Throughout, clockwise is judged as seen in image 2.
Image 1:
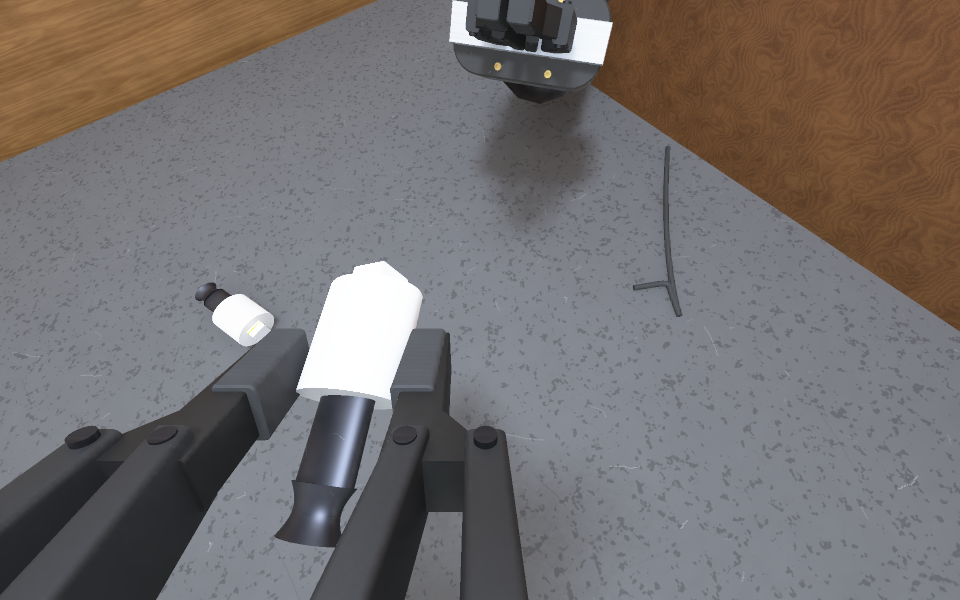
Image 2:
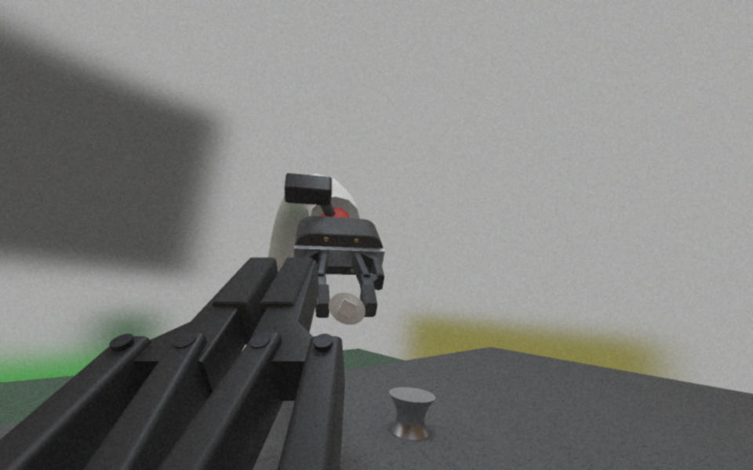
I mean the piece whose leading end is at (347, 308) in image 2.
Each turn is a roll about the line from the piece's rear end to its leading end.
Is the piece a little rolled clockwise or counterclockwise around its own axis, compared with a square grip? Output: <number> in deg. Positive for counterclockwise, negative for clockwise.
-27
